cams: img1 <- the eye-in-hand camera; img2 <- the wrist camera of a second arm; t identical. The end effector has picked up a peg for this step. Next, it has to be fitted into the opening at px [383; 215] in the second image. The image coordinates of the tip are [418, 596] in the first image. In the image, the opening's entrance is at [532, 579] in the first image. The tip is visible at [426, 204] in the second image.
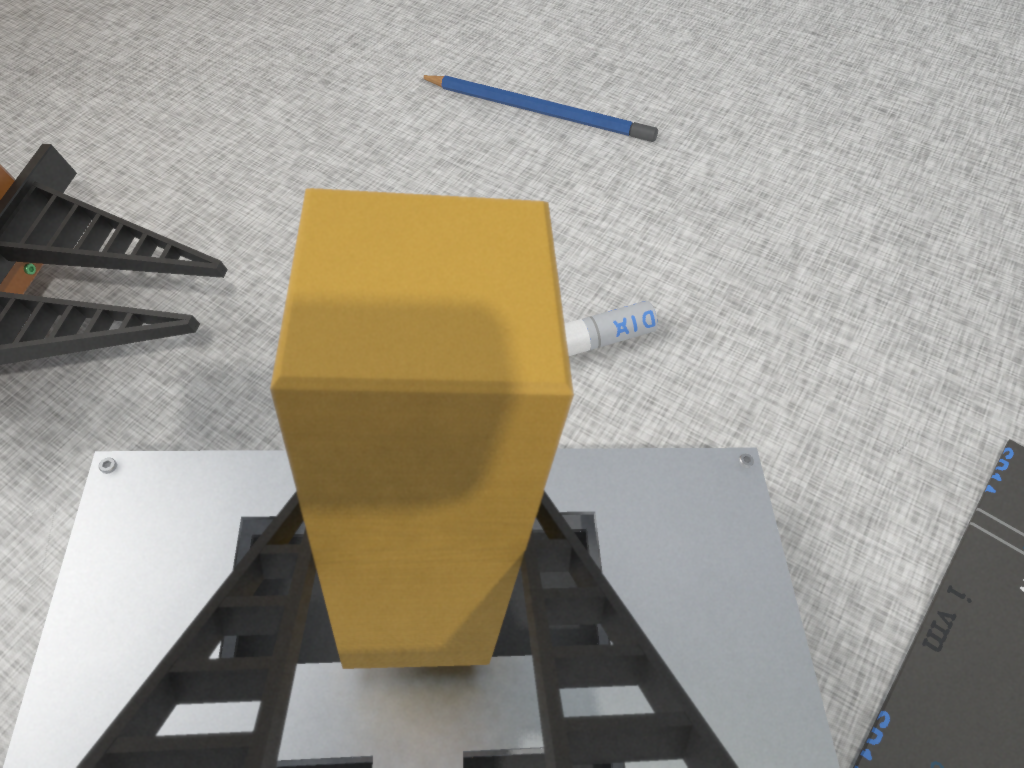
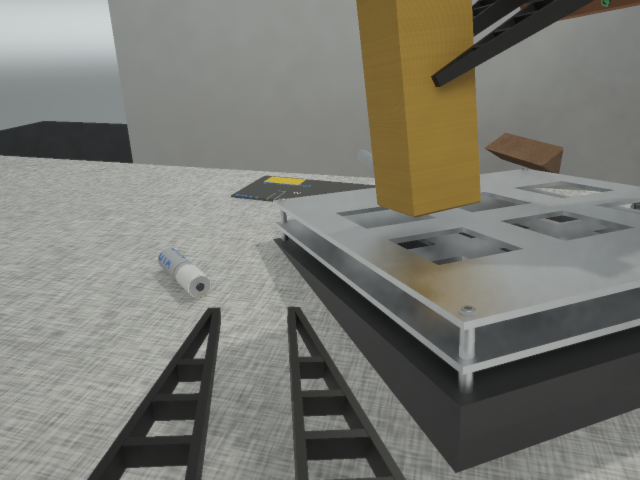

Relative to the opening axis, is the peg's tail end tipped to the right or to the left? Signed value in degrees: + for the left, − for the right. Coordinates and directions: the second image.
4

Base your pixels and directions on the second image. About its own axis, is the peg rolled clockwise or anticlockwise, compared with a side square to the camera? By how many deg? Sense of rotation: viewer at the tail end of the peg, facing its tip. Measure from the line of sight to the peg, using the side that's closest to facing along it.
31 degrees anticlockwise

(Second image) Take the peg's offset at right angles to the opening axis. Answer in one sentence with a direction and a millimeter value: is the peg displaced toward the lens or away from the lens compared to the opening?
It is displaced 26.8 mm toward the lens.

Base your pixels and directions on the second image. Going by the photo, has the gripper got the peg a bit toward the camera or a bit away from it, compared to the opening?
A bit toward the camera, 26.8 mm.
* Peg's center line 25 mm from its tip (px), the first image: [419, 563]
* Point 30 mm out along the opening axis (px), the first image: [544, 547]
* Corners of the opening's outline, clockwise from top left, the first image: [460, 513], [595, 511], [611, 652], [461, 658]
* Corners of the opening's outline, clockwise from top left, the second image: [335, 212], [398, 204], [436, 217], [366, 228]
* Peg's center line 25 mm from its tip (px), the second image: [423, 158]
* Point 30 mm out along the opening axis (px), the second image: [382, 165]
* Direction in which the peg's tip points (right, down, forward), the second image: [0.13, 0.95, 0.27]
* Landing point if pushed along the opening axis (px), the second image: [426, 226]
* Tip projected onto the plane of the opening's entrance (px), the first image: [419, 608]

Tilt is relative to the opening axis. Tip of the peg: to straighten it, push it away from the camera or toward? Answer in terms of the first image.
Away

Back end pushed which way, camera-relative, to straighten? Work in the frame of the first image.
Toward the camera.
